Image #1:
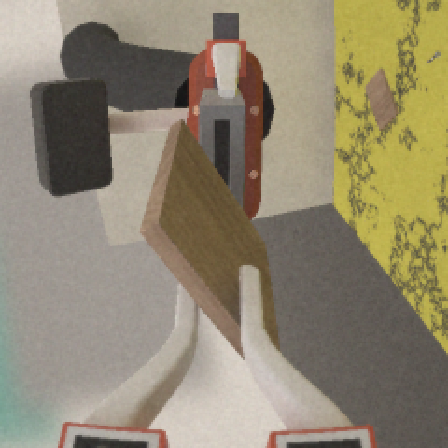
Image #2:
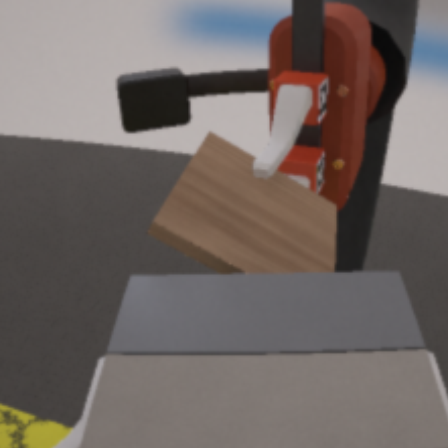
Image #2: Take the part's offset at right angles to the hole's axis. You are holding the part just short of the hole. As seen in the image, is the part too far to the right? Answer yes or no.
No

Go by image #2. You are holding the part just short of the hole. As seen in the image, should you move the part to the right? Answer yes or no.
Yes

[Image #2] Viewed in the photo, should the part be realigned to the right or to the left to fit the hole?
Right

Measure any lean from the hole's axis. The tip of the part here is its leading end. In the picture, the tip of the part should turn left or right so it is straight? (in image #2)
right

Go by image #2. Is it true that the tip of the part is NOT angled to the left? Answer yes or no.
no

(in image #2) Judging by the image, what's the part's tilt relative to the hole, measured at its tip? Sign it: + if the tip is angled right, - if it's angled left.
-8°
